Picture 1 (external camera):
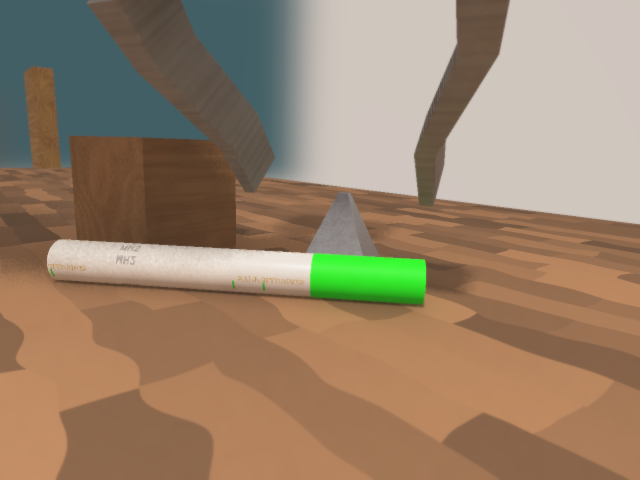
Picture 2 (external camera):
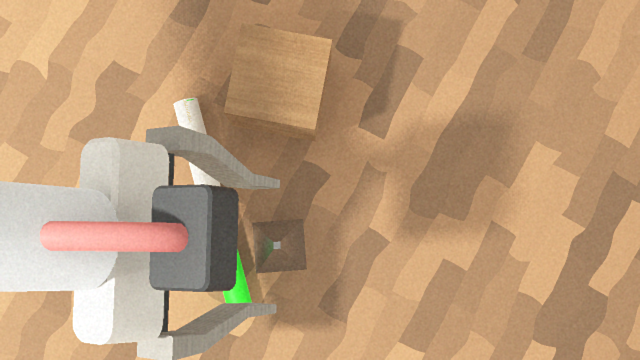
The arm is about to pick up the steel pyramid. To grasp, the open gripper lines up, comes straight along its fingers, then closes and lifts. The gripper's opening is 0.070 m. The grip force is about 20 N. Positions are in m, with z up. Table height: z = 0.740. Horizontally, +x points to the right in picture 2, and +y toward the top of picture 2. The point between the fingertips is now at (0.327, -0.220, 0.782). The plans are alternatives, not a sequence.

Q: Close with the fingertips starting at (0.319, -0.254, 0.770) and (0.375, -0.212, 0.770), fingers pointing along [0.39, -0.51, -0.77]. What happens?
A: It slips out of the fingers as they lift.

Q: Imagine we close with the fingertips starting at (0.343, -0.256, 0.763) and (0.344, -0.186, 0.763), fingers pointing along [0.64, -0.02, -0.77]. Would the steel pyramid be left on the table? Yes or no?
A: No

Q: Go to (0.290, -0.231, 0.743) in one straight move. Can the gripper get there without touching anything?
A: No.

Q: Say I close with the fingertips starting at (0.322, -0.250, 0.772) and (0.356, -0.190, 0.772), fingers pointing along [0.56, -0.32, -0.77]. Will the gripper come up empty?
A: Yes.

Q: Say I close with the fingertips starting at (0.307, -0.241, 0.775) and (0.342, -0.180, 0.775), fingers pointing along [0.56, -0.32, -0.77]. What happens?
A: The fingers miss it, and close on air.

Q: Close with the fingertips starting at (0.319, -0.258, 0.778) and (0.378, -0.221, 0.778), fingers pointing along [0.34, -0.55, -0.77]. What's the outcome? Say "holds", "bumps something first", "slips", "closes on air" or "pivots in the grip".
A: closes on air

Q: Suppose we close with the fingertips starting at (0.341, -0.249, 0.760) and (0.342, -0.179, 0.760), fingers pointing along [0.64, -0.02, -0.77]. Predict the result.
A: It's held firmly, and lifts cleanly.

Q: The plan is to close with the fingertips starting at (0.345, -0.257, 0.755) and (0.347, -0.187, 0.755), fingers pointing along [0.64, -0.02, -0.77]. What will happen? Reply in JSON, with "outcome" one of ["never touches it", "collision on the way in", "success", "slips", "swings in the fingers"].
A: {"outcome": "success"}

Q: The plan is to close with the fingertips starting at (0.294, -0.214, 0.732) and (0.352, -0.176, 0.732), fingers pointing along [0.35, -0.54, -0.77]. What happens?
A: A finger hits the cube on the way in.
